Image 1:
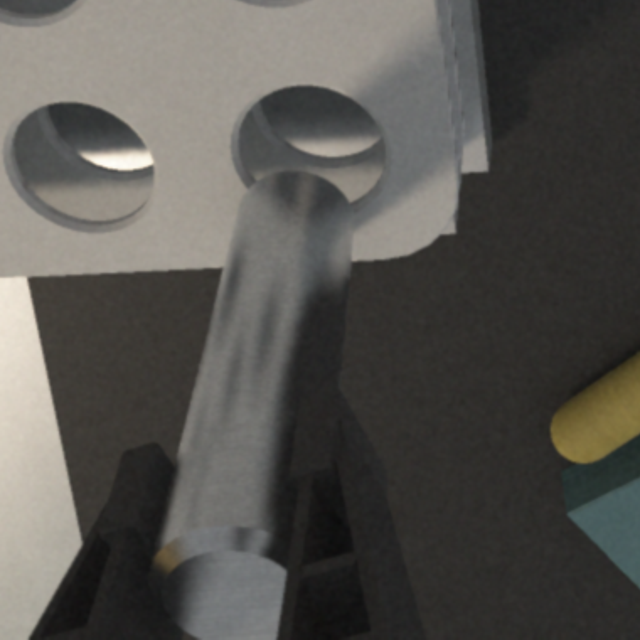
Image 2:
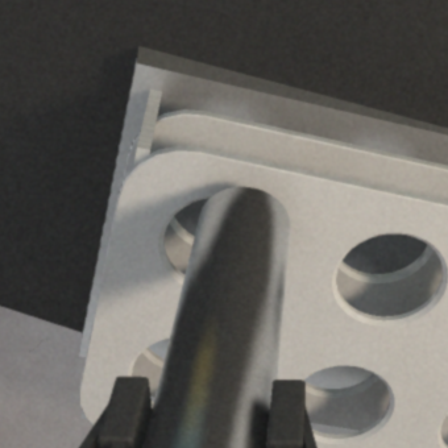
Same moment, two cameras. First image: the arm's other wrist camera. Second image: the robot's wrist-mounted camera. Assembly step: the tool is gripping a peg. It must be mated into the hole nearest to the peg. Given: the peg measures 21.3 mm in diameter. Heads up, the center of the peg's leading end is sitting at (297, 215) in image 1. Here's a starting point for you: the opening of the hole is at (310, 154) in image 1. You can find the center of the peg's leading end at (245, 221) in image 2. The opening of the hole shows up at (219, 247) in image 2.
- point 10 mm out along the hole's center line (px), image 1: (301, 184)
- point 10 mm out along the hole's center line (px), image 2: (218, 272)
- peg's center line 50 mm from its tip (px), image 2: (221, 366)
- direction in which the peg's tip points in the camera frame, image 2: [0.02, -0.52, 0.85]
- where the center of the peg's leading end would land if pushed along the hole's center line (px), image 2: (245, 213)
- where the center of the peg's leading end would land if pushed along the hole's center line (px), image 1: (299, 205)

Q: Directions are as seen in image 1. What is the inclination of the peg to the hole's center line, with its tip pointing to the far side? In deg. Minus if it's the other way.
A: 3

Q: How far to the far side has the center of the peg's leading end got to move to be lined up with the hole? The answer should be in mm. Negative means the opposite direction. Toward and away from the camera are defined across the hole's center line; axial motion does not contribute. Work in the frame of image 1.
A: -11.4

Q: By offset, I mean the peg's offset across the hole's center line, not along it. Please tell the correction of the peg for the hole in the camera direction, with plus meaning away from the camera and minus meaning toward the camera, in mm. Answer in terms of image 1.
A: -11.4 mm

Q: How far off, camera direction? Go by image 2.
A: 9.8 mm too close to the camera.
